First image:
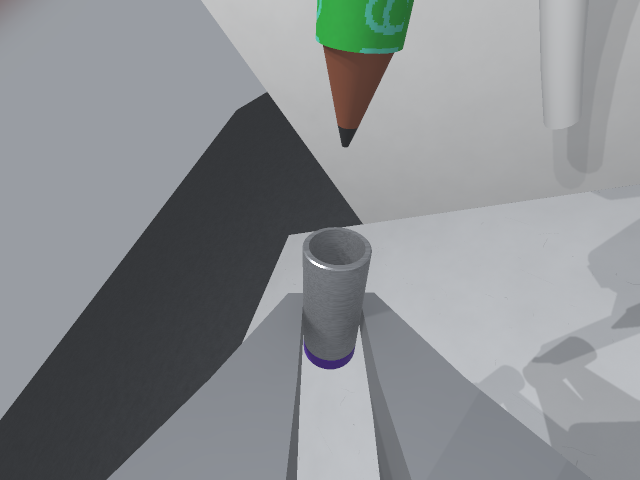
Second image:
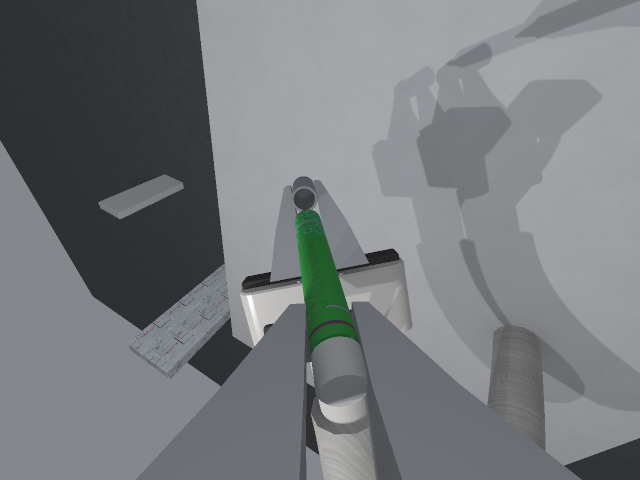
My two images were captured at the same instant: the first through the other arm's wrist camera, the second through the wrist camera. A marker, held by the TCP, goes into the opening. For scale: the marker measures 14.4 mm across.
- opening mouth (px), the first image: [337, 246]
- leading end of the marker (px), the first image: [345, 145]
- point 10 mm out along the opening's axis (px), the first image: [339, 213]
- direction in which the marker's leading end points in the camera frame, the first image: [-0.06, 0.70, 0.71]
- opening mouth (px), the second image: [304, 199]
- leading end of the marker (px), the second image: [305, 208]
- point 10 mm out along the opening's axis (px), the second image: [304, 202]
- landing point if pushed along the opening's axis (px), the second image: [304, 199]
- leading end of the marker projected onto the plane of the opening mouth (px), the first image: [337, 246]

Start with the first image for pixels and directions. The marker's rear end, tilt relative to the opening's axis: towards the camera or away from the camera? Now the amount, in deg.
towards, 8.1°

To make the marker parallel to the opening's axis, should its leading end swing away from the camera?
no

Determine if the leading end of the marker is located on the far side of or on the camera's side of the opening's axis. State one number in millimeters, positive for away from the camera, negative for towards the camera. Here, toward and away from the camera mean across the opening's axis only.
0.0

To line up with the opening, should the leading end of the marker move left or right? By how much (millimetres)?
0.0 mm

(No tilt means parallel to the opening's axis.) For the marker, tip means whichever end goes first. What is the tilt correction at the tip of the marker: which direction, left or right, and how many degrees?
Right, 2.9°
